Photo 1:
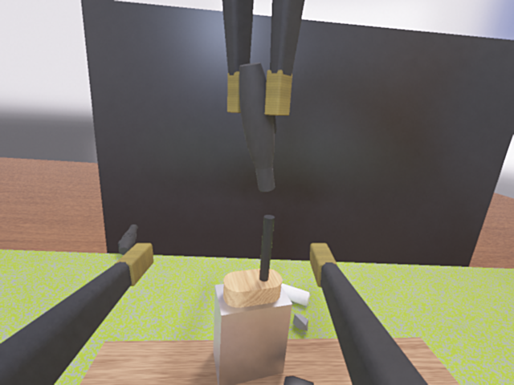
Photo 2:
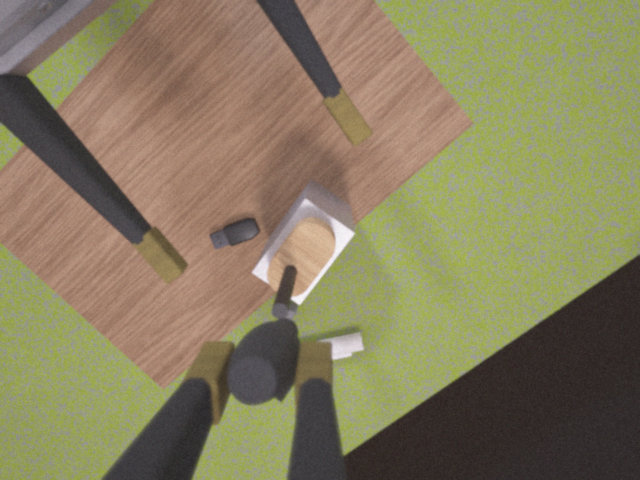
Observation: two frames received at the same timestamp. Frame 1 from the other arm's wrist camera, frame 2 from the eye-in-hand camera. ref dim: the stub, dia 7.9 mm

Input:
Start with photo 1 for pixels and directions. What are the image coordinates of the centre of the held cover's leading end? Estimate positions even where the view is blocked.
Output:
(266,187)
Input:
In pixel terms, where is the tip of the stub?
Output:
(269,216)
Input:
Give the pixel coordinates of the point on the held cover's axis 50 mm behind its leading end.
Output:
(257,119)
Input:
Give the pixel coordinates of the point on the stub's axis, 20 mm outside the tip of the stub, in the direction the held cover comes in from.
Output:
(271,191)
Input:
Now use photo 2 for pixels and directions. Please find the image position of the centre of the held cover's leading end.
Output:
(284,332)
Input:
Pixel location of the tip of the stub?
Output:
(279,311)
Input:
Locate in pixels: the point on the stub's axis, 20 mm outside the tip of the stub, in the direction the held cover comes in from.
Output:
(274,331)
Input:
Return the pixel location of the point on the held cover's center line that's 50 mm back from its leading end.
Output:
(268,356)
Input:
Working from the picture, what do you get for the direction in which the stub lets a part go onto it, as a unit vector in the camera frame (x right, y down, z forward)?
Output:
[0.03, -0.28, 0.96]
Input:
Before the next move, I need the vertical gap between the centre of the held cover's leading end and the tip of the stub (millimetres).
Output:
21.7 mm
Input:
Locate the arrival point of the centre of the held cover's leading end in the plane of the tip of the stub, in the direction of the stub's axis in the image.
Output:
(289,310)
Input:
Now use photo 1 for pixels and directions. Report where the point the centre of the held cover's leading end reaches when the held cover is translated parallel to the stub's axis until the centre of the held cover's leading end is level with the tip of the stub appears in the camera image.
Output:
(264,215)
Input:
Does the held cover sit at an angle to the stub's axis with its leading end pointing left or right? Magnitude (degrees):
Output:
Right, 11°
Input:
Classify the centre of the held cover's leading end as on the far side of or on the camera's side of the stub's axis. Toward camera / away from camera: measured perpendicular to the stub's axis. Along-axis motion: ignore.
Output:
Far side
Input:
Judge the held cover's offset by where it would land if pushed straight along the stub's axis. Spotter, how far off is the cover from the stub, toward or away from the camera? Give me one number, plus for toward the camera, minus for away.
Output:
-2.0 mm
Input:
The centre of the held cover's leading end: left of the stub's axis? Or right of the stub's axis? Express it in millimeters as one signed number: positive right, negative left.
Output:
-3.7
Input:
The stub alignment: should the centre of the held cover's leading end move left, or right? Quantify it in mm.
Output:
Right, 3.7 mm
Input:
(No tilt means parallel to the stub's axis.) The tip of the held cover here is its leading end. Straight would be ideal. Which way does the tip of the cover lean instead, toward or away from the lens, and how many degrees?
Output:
Away from the lens, 15°
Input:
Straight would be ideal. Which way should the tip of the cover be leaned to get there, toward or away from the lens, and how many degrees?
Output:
Toward the lens, 15°
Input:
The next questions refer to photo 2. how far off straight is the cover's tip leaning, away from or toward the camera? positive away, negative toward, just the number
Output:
+18°
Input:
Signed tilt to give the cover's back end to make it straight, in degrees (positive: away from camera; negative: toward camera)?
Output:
+18°
